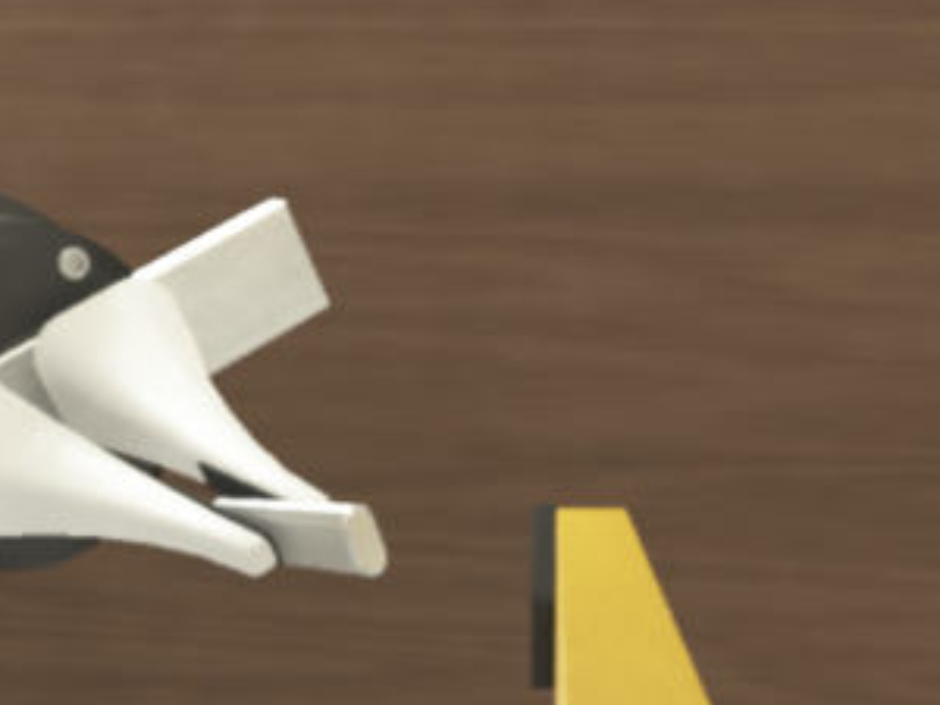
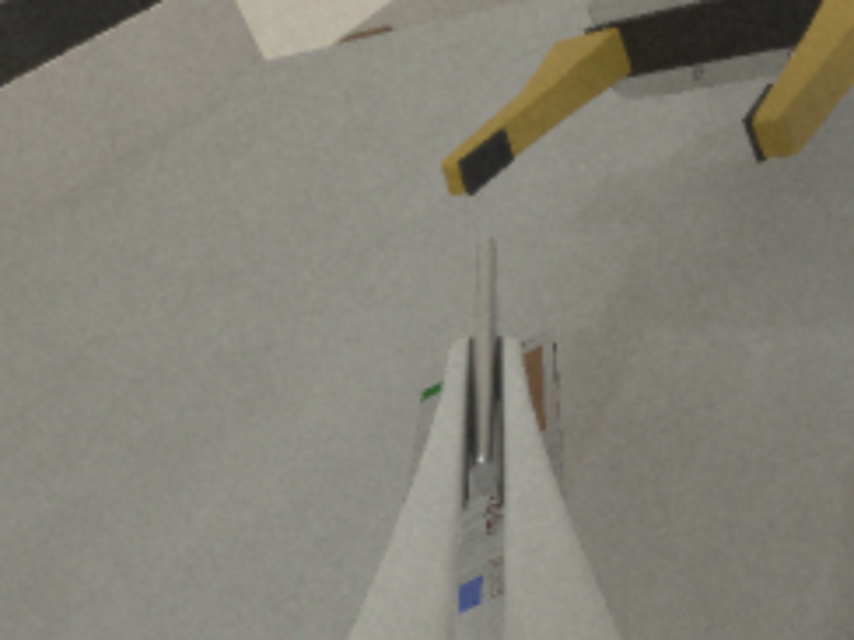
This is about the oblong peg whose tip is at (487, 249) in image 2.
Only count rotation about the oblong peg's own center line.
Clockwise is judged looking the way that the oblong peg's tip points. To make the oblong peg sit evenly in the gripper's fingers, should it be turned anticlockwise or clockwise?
Clockwise
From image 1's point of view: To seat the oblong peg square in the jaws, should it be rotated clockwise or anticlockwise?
Anticlockwise
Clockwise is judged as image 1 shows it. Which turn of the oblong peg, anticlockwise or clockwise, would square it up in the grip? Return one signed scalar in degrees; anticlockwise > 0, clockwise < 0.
9
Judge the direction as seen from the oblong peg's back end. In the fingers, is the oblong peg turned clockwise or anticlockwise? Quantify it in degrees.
9° anticlockwise
